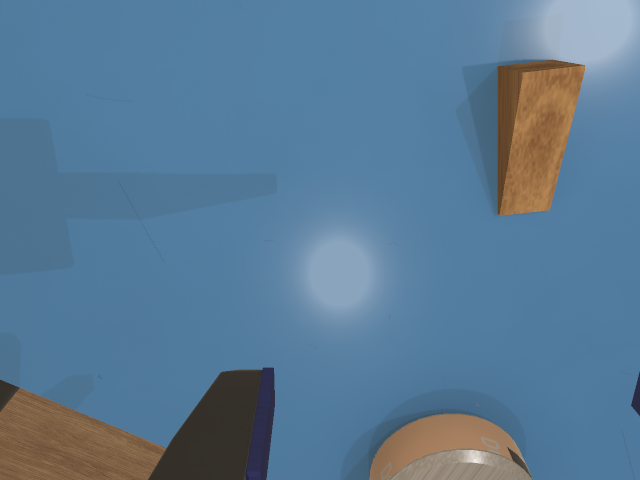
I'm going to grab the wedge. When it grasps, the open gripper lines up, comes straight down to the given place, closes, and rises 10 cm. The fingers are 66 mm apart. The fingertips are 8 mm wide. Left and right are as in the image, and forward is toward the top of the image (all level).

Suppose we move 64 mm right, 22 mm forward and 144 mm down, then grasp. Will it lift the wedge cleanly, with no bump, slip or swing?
Yes.

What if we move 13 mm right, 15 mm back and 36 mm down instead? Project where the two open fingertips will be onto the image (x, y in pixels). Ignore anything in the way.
(336, 347) and (595, 348)

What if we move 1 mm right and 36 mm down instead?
(289, 294) and (560, 295)
